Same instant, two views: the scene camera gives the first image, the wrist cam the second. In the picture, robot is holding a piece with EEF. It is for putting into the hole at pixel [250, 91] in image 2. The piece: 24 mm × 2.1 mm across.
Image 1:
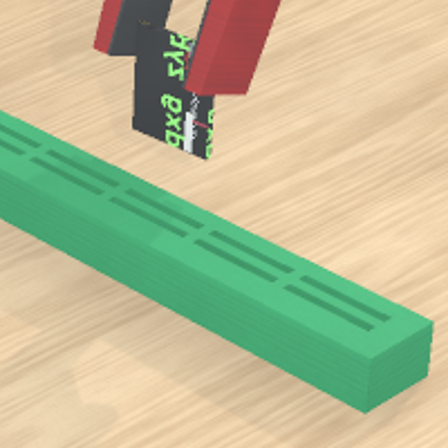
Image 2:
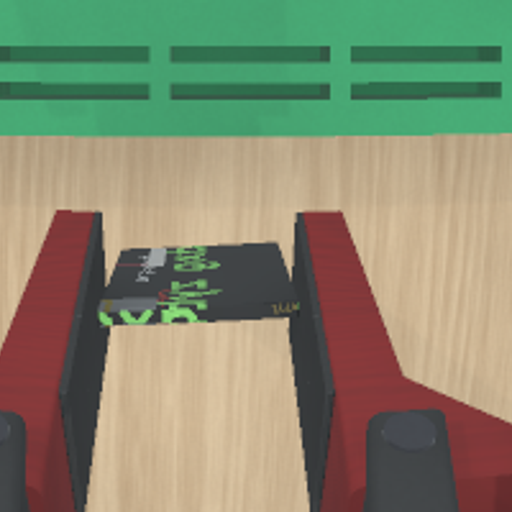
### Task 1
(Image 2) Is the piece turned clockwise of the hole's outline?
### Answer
No.

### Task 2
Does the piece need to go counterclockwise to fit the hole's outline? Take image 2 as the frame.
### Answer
No

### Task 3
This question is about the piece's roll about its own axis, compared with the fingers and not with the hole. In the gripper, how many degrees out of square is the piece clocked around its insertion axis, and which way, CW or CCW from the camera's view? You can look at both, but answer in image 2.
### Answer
2.9° CCW

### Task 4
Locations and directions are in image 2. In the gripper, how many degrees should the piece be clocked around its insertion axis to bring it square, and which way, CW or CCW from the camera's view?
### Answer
2.9° CW

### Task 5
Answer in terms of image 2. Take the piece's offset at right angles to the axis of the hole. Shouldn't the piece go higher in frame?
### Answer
Yes

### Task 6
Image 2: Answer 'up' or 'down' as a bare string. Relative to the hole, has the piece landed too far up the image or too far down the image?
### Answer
down

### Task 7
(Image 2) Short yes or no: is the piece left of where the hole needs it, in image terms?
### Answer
Yes
